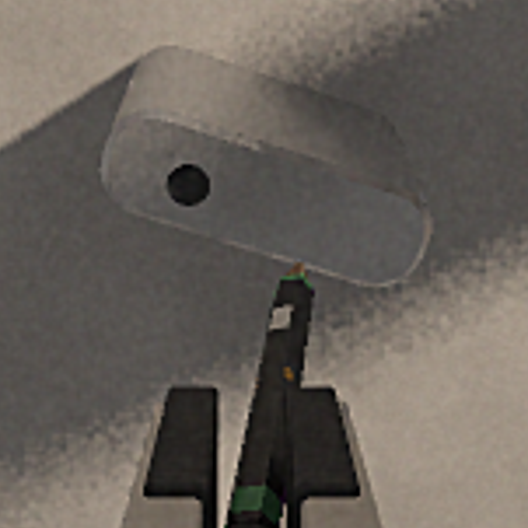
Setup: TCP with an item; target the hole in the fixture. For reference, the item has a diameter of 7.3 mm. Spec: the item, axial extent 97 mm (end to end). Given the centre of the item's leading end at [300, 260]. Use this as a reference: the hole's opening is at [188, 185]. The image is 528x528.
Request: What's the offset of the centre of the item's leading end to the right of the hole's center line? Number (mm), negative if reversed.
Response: 22.0

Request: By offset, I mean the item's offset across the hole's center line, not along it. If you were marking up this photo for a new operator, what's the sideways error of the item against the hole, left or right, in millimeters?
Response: Right, 22.0 mm

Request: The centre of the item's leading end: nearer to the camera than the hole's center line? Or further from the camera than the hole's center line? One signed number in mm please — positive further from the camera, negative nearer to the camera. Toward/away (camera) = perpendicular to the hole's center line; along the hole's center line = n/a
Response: 10.4

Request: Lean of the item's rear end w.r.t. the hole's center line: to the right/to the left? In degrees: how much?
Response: 6° left

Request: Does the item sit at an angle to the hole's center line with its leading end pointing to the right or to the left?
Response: Right
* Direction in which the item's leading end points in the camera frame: [0.11, -0.36, 0.93]
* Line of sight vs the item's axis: 23°
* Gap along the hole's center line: 12.2 mm
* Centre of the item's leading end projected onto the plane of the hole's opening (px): [298, 236]
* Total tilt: 6°
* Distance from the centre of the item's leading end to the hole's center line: 24.4 mm
